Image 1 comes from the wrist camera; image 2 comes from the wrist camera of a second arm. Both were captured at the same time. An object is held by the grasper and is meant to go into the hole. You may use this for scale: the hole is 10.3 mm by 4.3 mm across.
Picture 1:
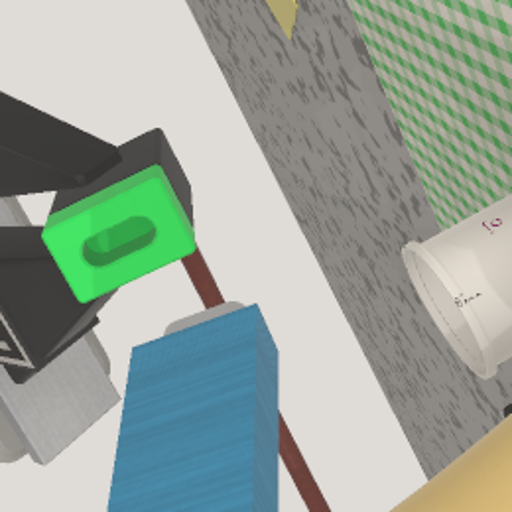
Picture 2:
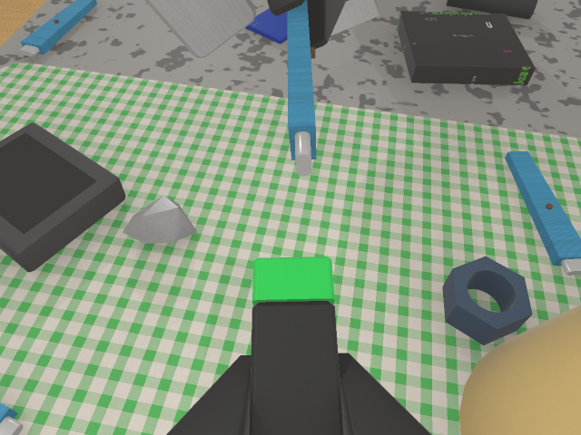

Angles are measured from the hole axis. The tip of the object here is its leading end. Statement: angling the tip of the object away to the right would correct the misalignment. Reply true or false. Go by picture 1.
false
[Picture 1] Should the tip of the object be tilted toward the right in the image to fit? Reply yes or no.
no
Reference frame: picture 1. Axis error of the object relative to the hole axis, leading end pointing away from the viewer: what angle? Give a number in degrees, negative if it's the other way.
-2
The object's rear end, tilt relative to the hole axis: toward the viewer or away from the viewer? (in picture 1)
away
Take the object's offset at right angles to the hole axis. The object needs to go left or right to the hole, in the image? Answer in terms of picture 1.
Left
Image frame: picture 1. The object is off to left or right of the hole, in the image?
Right
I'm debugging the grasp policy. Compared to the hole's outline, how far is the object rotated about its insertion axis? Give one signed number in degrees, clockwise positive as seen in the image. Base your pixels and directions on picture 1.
3°
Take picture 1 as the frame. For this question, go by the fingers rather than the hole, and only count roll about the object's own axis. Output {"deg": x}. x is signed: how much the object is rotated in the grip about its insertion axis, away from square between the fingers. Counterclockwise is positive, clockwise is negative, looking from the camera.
{"deg": 23}
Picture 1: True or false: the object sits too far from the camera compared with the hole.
False
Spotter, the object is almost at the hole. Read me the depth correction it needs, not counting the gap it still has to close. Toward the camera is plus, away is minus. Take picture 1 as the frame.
-2.3 mm
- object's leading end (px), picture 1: [207, 324]
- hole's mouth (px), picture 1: [118, 242]
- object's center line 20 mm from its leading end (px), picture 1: [198, 431]
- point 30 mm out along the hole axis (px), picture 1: [105, 344]
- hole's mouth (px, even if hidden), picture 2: [292, 278]
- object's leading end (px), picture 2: [303, 165]
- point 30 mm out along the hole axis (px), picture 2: [289, 133]
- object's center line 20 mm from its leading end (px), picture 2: [300, 91]
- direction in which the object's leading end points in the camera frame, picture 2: [0.02, 0.91, -0.42]
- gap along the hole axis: 29.6 mm
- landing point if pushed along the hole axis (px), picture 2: [309, 299]
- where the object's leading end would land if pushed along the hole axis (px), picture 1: [198, 228]
